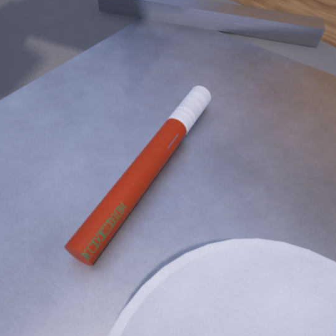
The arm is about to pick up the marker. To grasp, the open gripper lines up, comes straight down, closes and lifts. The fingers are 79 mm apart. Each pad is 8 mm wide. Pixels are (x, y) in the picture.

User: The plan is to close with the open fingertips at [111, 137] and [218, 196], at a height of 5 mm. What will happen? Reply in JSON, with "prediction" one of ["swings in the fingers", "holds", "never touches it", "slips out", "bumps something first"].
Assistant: {"prediction": "holds"}
